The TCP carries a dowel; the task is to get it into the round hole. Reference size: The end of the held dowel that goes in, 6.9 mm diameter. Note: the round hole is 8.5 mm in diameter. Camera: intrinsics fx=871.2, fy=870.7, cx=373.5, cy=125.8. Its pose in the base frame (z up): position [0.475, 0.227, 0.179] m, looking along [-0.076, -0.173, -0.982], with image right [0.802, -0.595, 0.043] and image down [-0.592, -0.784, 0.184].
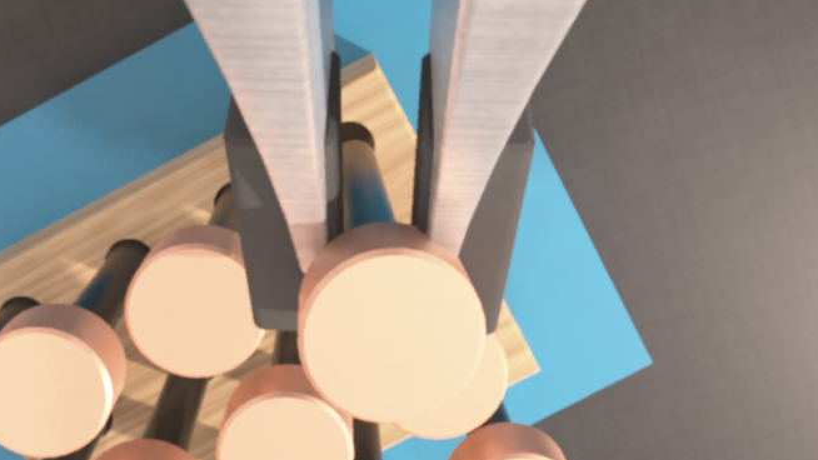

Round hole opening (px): [349, 146]
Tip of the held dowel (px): [354, 161]
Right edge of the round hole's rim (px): [375, 145]
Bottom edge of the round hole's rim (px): [349, 170]
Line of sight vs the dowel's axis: 15°
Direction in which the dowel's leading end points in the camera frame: [-0.07, -0.21, 0.98]
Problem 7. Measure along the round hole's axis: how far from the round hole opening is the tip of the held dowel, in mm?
Hard to tell when looking along the axis: probably 5 to 20 mm. A side view would help.
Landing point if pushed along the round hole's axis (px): [353, 151]
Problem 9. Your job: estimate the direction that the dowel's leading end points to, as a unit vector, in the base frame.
[-0.01, 0.04, -1.00]
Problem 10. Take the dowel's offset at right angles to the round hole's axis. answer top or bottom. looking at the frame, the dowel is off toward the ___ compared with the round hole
bottom
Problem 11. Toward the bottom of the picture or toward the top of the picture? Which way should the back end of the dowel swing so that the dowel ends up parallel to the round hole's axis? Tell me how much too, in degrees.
Up, 1°
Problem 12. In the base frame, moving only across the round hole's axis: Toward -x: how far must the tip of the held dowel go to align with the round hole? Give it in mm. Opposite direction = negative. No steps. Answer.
0
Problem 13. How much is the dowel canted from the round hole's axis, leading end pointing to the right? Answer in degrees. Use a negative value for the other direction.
-2
